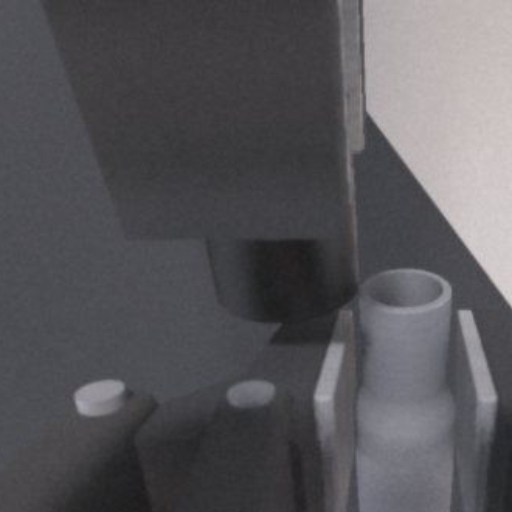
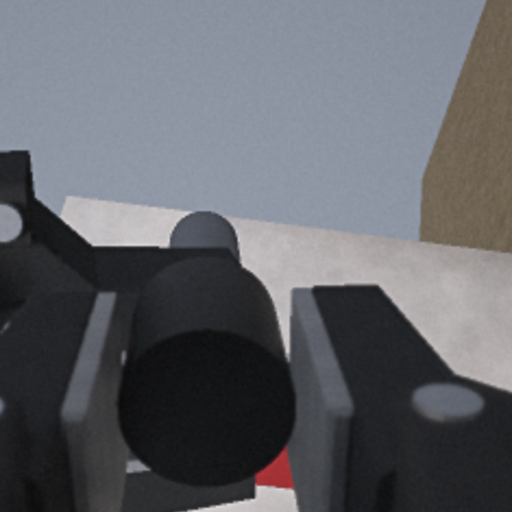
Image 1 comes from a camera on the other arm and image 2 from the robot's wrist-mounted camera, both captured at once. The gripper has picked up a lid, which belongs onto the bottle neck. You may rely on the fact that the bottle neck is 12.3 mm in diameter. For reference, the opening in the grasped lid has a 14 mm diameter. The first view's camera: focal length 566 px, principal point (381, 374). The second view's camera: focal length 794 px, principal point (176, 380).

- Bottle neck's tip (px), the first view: (405, 288)
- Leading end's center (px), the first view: (289, 288)
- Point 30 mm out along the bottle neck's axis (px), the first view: (405, 21)
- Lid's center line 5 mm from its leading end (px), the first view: (284, 253)
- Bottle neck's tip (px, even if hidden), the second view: (208, 428)
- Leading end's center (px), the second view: (204, 325)
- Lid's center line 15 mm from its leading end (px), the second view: (205, 377)
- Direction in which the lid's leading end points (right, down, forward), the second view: [0.02, -0.45, 0.89]
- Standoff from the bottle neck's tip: 0 mm
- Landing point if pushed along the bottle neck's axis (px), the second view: (204, 325)
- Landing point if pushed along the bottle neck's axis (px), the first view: (289, 289)
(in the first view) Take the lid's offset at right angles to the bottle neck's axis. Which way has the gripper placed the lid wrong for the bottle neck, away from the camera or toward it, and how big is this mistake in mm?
Away from the camera, 2 mm.
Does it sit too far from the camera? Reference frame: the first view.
Yes.
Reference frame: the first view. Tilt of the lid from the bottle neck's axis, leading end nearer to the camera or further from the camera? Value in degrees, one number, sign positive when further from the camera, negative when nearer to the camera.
0.0
